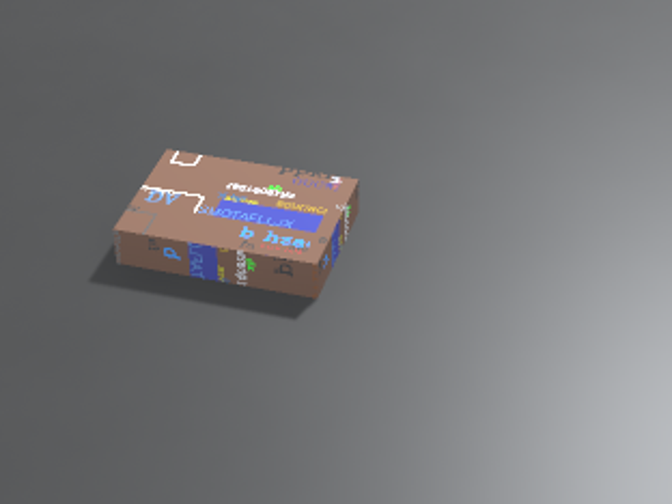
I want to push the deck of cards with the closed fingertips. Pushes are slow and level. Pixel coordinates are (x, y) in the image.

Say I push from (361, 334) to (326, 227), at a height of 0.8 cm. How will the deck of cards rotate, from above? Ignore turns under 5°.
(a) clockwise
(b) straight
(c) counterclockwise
c
